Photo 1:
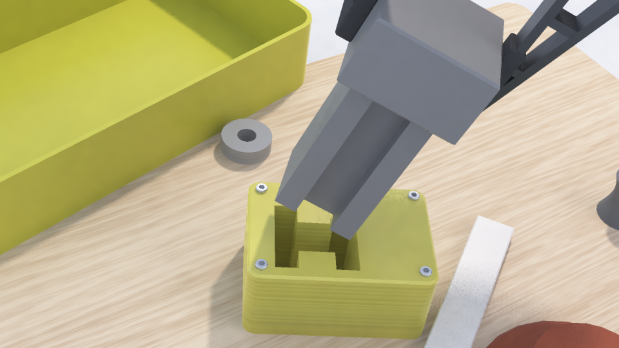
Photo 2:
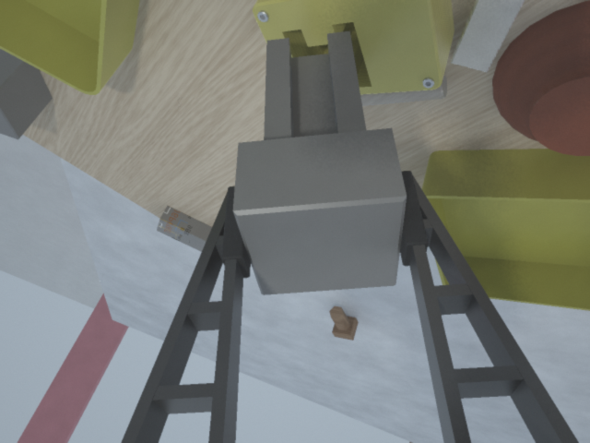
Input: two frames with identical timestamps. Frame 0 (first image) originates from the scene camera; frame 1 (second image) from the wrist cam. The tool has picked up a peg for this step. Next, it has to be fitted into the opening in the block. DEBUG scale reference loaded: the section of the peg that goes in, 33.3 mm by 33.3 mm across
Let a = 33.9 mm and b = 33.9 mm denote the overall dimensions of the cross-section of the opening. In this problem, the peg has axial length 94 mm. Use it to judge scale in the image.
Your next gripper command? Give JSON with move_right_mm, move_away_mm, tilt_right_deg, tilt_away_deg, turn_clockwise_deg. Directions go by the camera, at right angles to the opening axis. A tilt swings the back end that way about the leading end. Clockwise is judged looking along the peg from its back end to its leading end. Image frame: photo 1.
{"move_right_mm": 1.1, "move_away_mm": -7.4, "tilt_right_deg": -21, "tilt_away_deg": -3, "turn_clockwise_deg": -14}
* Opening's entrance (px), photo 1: (316, 237)
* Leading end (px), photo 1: (320, 194)
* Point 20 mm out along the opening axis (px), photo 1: (321, 202)
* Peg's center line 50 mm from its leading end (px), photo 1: (382, 107)
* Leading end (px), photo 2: (311, 71)
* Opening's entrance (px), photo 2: (327, 59)
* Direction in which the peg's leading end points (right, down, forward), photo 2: [-0.02, -0.79, 0.61]
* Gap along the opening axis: 17 mm
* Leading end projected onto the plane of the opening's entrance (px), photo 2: (323, 45)
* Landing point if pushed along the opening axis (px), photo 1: (315, 223)
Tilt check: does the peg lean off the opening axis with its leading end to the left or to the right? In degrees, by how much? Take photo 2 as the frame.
Left, 17 deg
